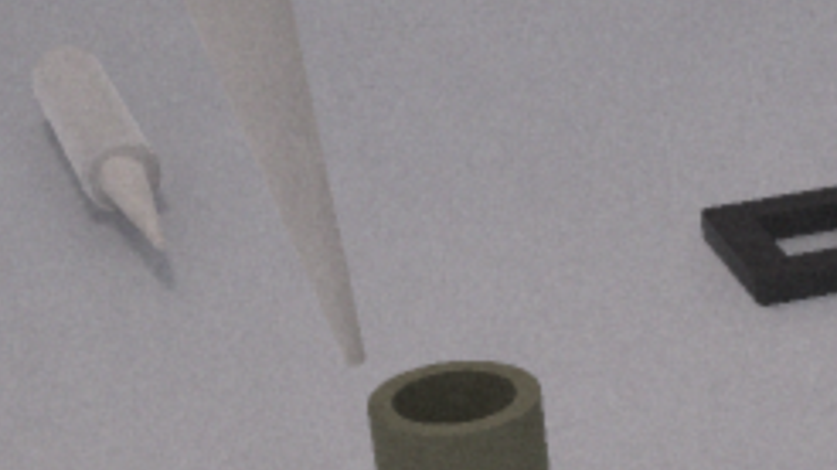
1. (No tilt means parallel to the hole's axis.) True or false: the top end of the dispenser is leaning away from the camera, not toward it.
False
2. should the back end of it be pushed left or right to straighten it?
right
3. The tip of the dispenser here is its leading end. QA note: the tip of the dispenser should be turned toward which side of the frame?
Left
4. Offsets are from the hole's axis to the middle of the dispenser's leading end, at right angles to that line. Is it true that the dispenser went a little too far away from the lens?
Yes
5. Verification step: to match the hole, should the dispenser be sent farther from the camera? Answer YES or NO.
NO
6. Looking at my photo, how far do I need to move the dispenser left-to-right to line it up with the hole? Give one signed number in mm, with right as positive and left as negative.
+7.1 mm
